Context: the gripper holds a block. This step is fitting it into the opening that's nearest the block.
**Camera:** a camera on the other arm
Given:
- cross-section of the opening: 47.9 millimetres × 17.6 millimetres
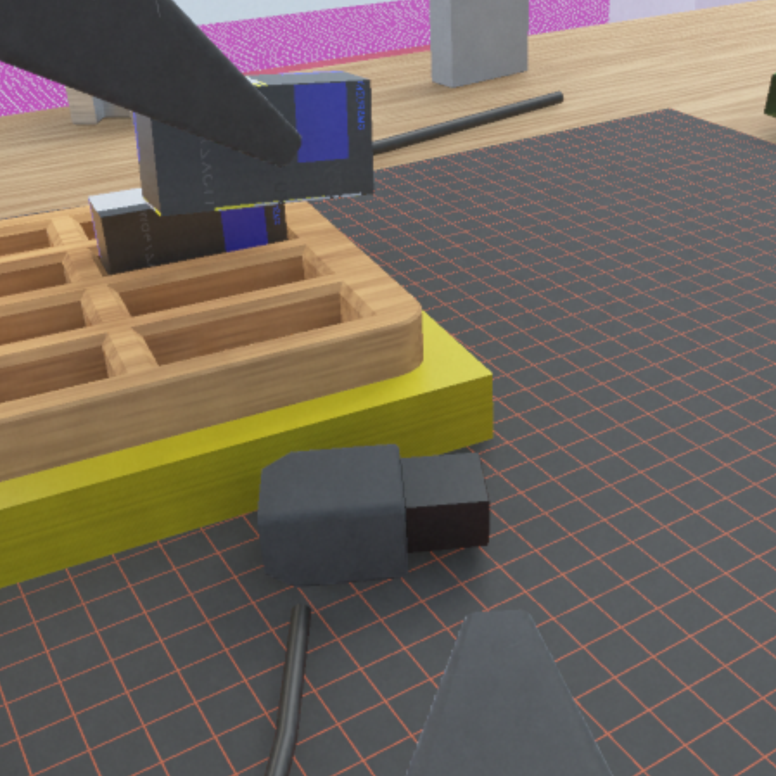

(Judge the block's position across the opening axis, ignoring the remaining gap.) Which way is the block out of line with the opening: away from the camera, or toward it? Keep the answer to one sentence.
It is out of line away from the camera.
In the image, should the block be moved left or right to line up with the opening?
Left
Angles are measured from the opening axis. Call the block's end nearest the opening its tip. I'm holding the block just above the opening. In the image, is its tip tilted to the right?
No
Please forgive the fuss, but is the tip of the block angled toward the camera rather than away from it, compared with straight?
Yes
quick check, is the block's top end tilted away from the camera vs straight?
yes
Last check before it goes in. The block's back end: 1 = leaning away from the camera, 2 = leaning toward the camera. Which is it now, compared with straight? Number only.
1
